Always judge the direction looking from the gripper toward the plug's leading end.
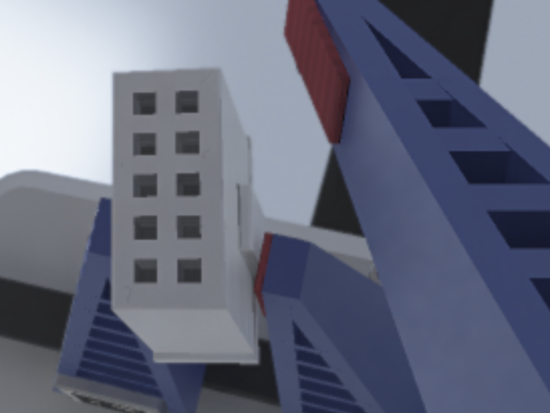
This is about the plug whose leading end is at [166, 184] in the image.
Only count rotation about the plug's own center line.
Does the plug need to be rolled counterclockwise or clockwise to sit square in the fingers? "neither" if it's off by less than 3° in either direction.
Counterclockwise
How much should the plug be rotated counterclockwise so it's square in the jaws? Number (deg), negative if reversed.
13
